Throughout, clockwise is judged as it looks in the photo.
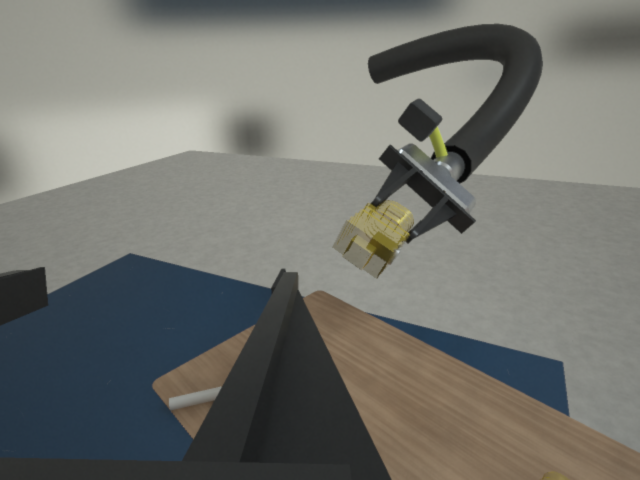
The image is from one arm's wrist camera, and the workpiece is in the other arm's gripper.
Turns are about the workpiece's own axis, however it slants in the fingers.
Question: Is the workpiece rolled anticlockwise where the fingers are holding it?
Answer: Yes

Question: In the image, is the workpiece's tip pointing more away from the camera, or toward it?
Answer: Toward

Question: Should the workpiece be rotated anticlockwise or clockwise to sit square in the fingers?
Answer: Clockwise
